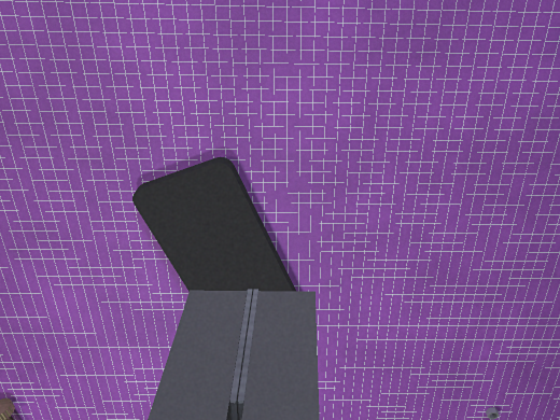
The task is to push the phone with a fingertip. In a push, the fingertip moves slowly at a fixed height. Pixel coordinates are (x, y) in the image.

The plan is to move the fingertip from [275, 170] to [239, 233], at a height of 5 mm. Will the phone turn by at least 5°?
Yes.
